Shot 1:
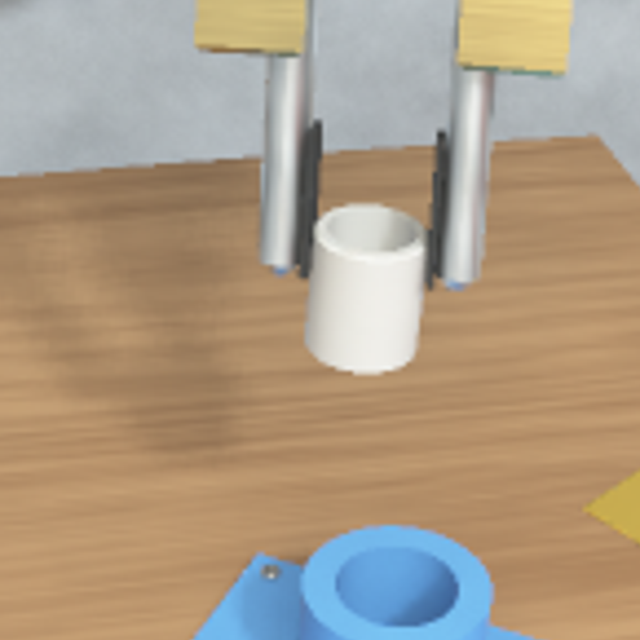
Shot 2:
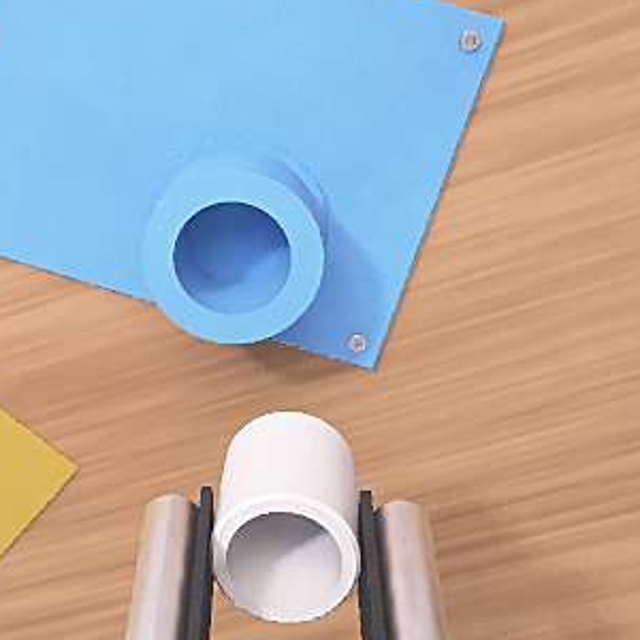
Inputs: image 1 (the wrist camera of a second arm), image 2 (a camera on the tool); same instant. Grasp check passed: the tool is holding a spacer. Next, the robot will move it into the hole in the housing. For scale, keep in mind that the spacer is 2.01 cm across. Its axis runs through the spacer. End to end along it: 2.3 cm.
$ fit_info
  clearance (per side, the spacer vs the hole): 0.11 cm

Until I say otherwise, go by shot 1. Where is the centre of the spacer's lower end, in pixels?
(360, 342)
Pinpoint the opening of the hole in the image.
(397, 585)
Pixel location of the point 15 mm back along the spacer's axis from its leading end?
(368, 268)
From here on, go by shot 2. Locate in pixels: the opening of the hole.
(232, 259)
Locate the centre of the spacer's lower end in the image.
(289, 470)
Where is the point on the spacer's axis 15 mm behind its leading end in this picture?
(286, 527)
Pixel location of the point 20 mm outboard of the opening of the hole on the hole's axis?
(225, 295)
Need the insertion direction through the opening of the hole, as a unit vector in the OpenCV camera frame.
[0.07, -0.27, 0.96]
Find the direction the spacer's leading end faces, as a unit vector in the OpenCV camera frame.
[0.11, -0.28, 0.95]
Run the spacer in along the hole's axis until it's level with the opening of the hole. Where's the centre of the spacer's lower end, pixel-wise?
(288, 371)
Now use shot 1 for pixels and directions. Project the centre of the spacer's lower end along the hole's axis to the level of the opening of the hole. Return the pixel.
(350, 502)
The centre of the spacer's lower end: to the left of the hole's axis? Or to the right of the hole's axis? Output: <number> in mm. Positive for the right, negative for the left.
-9.9
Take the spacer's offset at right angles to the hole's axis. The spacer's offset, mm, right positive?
-9.9 mm
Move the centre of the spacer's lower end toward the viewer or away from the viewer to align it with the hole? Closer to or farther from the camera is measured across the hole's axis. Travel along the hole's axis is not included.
toward
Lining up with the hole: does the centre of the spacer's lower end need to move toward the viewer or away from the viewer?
toward
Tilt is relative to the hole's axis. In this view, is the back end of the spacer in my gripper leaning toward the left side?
No
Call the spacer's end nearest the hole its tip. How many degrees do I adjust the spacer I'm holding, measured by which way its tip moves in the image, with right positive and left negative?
2°
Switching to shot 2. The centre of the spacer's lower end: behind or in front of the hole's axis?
behind
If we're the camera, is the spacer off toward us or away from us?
away from us
